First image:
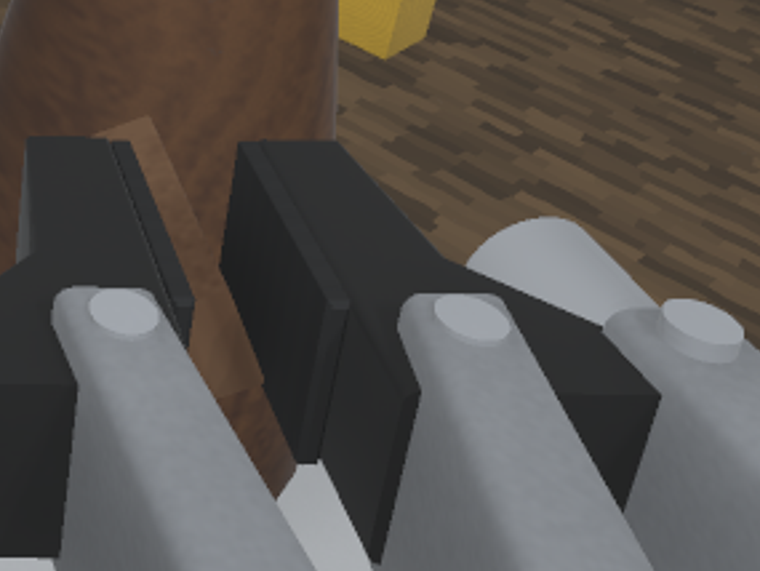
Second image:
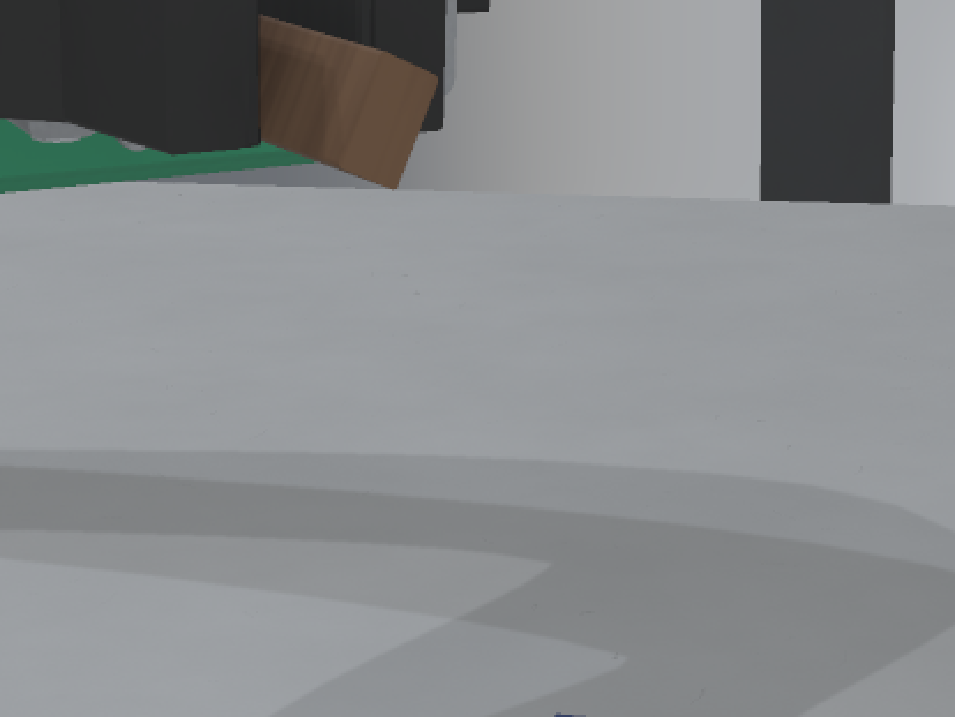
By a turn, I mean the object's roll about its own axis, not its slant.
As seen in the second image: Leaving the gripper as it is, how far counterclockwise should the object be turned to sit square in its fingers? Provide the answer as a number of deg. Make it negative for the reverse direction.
24.3
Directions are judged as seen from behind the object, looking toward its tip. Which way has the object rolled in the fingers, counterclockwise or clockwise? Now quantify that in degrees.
Counterclockwise, 24.3°
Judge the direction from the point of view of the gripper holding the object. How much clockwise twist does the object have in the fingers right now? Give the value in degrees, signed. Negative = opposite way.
-24.3
